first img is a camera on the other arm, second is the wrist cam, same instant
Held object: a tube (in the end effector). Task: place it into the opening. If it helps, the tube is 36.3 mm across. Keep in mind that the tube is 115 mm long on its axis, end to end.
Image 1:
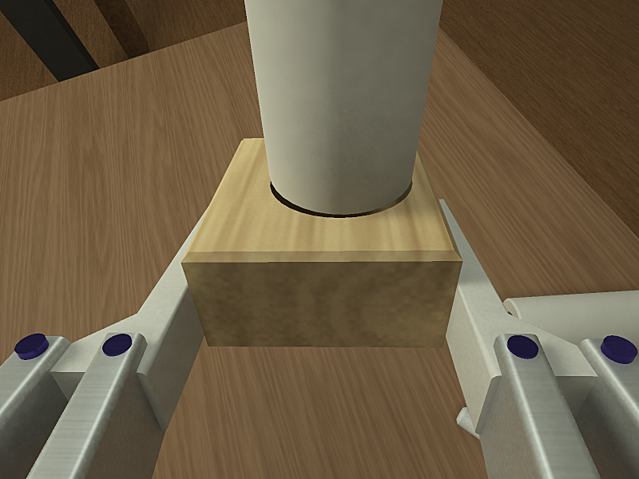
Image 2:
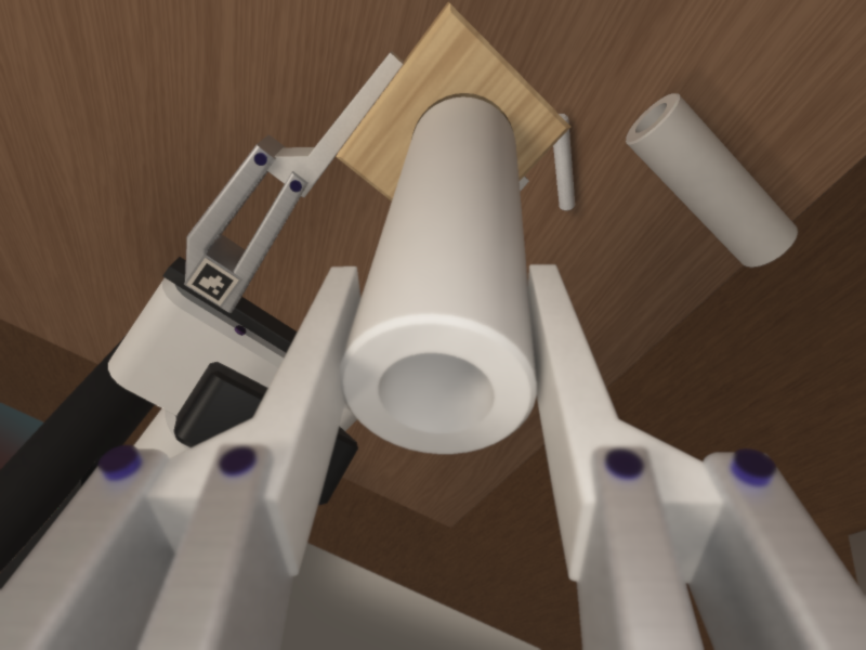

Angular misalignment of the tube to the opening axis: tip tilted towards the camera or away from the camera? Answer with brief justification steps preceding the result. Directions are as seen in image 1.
If it were straight, the tube would be seen about 64° from end-on
It's seen about 55° from end-on
Its tail end leans 64 - 55 = 9° towards the camera, so its tip points away from the camera
Answer: away
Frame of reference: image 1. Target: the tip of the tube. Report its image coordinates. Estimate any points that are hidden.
[340, 167]
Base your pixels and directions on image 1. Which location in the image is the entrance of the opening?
[340, 179]
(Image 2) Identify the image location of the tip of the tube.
[463, 151]
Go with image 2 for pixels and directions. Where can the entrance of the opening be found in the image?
[462, 149]
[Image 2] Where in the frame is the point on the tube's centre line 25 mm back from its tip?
[459, 182]
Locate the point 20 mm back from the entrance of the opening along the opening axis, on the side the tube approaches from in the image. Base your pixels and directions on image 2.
[465, 165]
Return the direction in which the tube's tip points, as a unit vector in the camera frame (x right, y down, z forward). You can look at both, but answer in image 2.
[0.08, -0.64, 0.77]
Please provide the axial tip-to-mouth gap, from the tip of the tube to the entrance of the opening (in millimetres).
3.4
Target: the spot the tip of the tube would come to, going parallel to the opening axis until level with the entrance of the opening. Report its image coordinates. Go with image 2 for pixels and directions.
[462, 149]
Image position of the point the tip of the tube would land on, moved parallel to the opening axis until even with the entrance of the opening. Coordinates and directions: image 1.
[340, 179]
